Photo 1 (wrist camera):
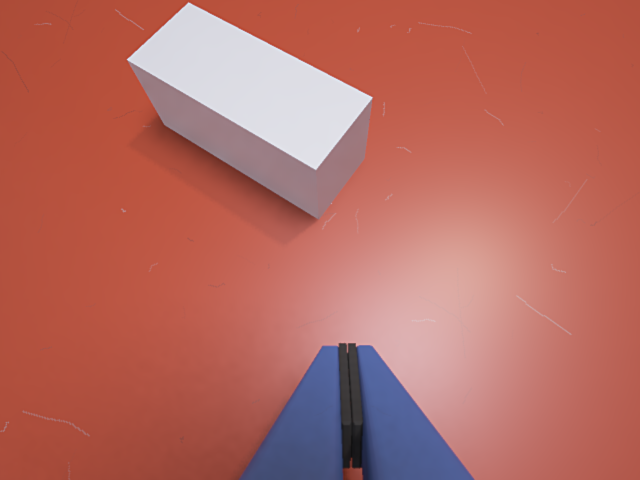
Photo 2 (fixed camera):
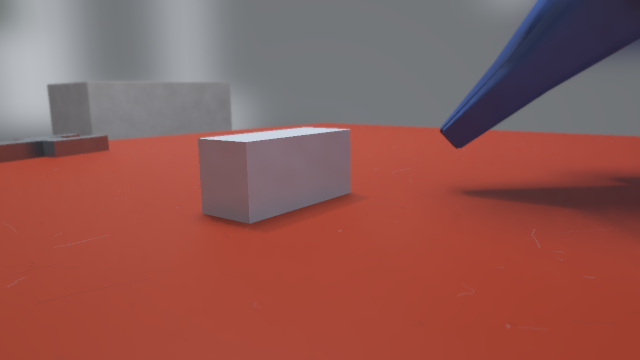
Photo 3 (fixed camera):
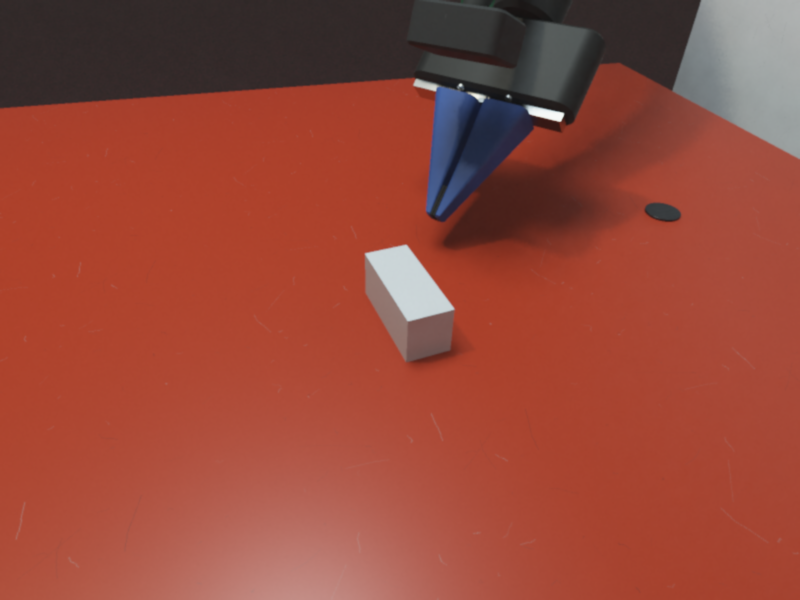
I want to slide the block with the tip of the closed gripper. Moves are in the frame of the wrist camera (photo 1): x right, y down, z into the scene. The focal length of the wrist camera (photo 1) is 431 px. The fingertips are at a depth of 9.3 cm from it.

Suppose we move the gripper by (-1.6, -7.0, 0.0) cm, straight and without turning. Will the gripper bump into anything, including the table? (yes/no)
no

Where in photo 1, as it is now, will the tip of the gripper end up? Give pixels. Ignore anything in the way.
(270, 38)

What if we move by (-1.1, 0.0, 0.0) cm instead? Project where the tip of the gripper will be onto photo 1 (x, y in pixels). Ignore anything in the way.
(298, 362)

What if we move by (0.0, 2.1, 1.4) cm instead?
(343, 431)
